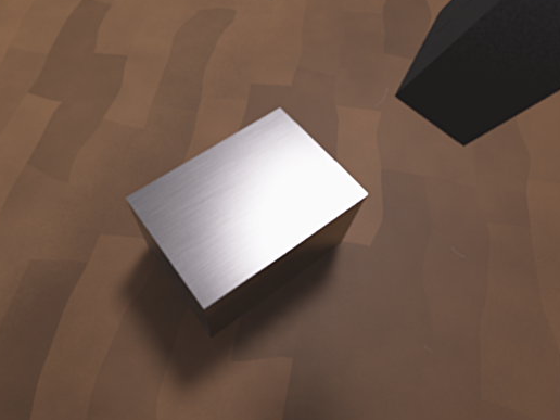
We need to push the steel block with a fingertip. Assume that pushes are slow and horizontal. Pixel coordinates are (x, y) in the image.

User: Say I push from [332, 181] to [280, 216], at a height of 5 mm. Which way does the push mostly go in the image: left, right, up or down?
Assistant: left

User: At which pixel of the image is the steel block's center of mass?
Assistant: [245, 223]

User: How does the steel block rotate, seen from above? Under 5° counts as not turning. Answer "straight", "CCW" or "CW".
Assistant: straight
